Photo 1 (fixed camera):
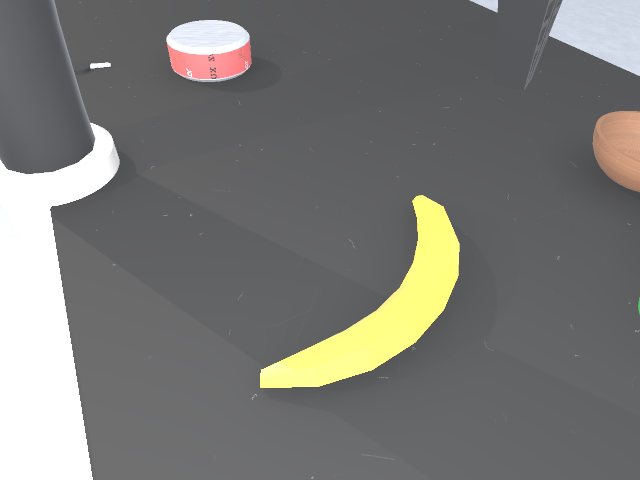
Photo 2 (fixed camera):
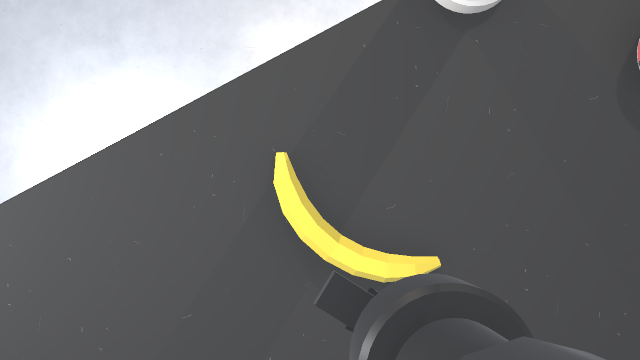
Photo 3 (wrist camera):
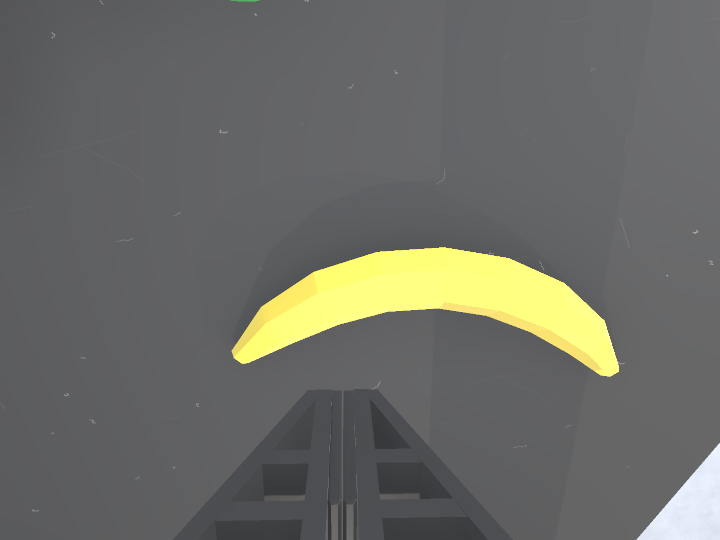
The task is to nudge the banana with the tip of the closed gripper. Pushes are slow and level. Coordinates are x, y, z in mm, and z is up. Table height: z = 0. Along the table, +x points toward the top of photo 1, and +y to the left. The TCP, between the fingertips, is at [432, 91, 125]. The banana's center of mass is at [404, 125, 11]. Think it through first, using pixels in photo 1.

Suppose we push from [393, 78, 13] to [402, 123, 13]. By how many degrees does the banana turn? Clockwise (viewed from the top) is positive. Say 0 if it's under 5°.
Center of mass: [404, 290]
Path: [491, 304] to [409, 291]
Looking along the push, its line passes 2 mm left of the center of mass.
That leaves almost no lever to turn it.
Answer: 0
